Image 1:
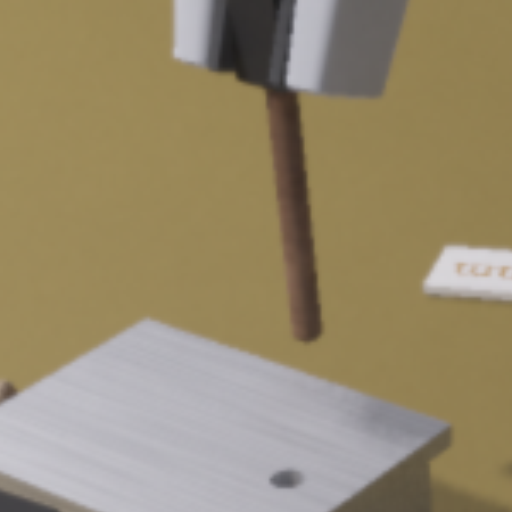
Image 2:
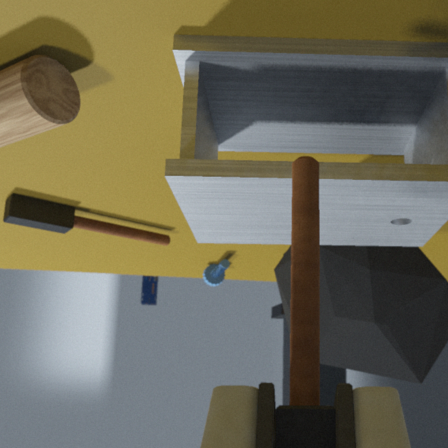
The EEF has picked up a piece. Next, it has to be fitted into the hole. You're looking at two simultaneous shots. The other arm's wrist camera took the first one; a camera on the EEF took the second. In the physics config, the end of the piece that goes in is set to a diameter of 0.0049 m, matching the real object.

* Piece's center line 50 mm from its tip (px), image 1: (275, 34)
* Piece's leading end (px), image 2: (305, 159)
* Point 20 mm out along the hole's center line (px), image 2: (404, 302)
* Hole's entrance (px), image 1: (287, 479)
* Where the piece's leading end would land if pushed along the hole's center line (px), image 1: (308, 338)
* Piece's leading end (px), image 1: (307, 337)
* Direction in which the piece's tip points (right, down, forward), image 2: [0.01, -0.97, 0.22]
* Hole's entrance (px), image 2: (401, 221)
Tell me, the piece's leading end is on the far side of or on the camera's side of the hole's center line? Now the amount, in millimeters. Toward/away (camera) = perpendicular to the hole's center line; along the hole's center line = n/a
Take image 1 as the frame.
Far side, 42.4 mm
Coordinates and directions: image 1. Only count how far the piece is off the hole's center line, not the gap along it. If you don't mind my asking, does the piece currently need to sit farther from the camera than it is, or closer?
closer
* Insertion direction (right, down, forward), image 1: [0.05, 0.78, 0.62]
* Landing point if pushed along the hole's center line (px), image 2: (305, 159)
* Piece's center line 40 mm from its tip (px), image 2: (304, 384)
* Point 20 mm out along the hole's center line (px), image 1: (273, 358)
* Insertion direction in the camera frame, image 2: [0.01, -0.97, 0.23]
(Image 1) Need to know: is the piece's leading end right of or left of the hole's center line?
Right
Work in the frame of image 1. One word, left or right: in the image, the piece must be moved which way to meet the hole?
left
